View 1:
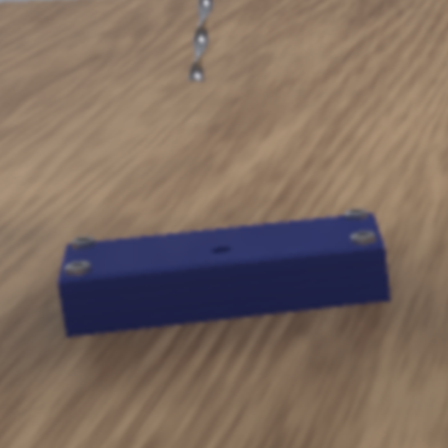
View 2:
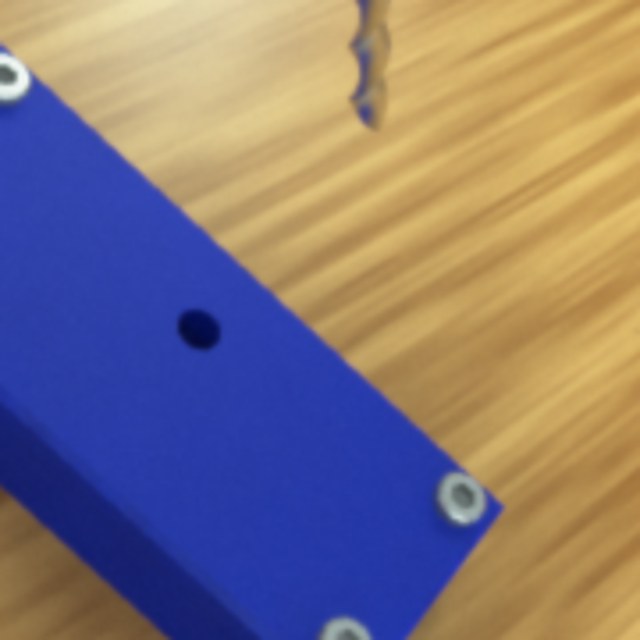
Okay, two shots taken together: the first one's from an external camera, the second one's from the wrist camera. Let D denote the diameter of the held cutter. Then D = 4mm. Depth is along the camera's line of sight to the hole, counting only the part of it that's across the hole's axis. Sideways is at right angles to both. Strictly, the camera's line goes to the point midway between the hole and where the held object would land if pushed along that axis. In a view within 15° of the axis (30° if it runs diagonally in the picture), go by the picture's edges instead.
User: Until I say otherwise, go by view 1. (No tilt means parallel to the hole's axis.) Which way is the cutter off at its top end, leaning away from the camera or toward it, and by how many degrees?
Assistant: Away from the camera, 22.9°

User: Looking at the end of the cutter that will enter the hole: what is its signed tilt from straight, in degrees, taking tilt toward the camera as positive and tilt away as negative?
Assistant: 22.9°

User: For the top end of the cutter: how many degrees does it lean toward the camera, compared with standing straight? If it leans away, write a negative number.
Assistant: -22.9°

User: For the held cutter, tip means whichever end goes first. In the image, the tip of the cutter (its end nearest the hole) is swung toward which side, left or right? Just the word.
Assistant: left

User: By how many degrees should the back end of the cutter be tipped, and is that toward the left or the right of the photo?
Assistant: 14.3°, toward the left.

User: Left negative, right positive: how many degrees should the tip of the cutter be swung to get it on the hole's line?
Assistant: 14.3°

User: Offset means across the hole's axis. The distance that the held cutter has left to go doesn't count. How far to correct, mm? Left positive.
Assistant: -1 mm

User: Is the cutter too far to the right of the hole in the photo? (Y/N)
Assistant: N

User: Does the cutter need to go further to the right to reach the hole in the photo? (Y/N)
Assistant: Y
